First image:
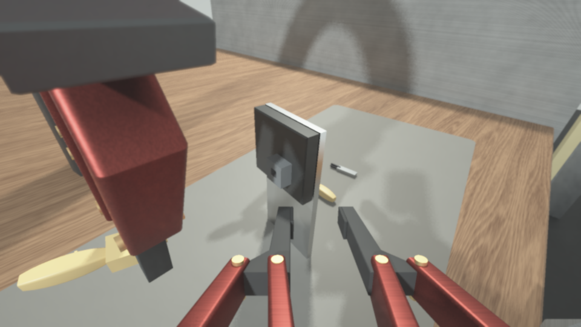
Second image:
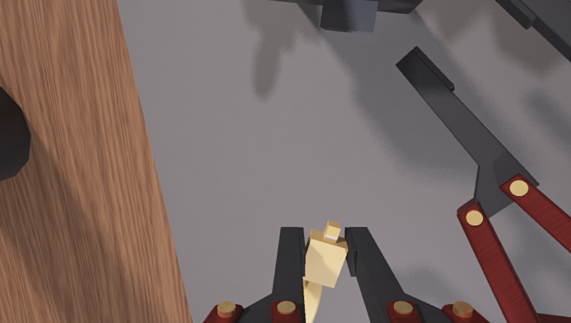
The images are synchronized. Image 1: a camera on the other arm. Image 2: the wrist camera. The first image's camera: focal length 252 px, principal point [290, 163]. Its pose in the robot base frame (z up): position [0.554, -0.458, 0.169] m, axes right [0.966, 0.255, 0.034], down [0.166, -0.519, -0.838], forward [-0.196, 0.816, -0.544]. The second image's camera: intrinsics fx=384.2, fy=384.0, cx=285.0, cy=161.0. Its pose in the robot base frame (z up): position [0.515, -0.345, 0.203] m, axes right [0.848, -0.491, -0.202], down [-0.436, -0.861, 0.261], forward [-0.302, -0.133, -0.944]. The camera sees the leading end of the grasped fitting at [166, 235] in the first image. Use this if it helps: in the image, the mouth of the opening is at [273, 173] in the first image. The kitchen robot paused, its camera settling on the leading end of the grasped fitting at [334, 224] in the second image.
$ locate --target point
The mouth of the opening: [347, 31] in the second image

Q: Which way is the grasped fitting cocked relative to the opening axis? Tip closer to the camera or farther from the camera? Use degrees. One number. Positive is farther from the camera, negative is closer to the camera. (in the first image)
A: -6
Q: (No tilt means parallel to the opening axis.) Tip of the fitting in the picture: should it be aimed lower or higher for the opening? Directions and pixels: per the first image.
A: higher
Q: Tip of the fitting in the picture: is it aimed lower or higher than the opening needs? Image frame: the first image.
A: lower
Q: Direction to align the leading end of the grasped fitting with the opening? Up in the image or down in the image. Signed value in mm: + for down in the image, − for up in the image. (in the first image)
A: -8.1
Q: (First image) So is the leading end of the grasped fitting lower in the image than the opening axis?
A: yes
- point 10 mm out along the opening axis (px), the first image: [259, 178]
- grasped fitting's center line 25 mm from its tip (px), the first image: [104, 256]
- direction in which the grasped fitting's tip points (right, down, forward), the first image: [0.87, -0.23, 0.43]
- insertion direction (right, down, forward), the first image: [0.78, -0.32, 0.54]
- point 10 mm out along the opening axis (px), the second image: [342, 64]
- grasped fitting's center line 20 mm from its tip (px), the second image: [318, 269]
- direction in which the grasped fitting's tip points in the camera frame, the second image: [0.27, -0.92, -0.30]
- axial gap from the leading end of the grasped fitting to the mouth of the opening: 66.7 mm
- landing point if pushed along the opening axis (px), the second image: [366, 34]
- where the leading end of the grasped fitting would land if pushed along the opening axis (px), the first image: [278, 185]
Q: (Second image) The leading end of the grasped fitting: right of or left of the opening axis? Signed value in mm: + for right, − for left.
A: 5.9
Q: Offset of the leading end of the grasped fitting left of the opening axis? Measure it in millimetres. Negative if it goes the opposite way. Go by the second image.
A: -5.9
